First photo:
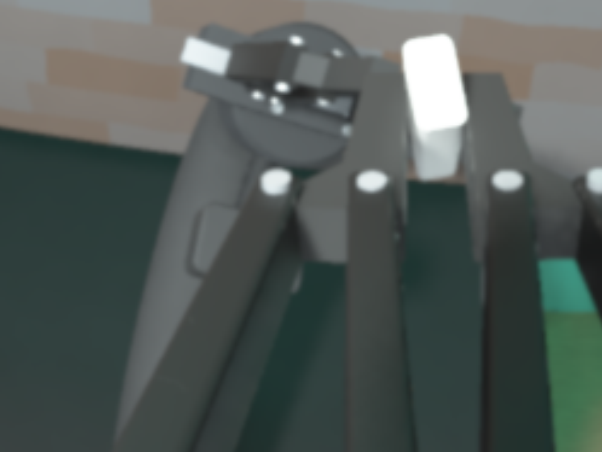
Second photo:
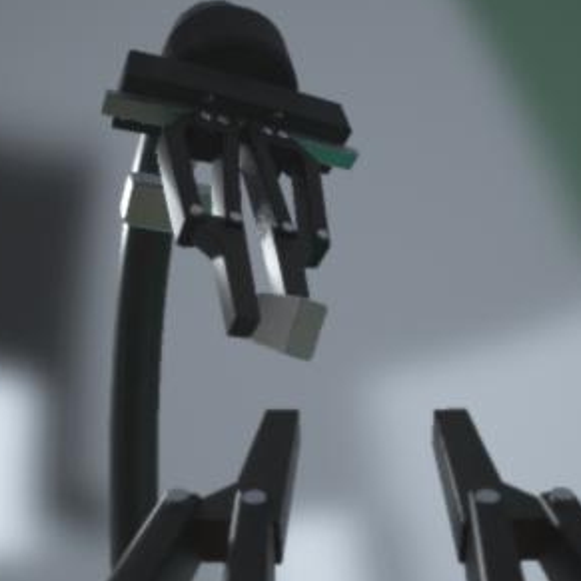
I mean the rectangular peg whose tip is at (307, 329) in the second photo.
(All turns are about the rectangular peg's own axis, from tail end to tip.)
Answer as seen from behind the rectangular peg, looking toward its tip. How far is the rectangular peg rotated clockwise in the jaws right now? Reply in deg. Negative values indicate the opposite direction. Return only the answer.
-10
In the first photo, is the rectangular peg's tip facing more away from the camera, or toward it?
away
